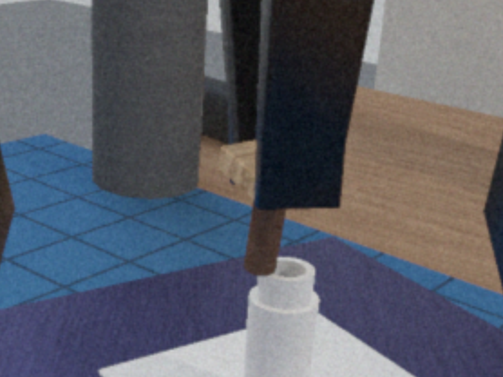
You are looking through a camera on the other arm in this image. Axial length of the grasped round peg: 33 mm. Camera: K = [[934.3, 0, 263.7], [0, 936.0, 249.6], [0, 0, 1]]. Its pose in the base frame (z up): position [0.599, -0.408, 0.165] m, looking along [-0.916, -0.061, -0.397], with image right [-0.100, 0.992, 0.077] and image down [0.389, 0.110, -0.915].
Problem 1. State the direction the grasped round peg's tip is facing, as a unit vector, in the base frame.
[-0.16, -0.08, -0.98]

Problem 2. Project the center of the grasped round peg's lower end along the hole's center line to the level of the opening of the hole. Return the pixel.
(259, 270)

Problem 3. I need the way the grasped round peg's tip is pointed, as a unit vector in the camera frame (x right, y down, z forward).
[-0.13, 0.83, 0.54]

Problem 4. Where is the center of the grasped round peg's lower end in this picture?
(259, 266)

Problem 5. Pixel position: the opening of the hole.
(286, 268)

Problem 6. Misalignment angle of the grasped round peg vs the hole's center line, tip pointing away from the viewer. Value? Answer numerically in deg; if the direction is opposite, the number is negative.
+10

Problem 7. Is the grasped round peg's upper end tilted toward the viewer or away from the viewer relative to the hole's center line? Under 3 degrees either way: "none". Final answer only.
toward

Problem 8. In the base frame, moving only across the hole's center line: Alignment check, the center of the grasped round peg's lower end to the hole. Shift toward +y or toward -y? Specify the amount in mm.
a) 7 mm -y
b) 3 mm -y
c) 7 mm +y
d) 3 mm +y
c

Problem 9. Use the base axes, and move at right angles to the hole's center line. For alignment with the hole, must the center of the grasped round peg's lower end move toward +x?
no

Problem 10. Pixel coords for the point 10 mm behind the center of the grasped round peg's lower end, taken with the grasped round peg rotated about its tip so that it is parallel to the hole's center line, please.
(262, 231)

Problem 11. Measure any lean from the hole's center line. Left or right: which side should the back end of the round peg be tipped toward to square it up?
Left

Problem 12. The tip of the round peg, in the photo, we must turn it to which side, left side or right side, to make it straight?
right

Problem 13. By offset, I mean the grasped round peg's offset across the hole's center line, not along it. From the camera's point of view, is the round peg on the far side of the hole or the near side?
The near side

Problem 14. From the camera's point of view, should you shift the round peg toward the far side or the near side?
The far side

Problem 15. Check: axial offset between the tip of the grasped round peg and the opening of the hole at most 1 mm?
yes
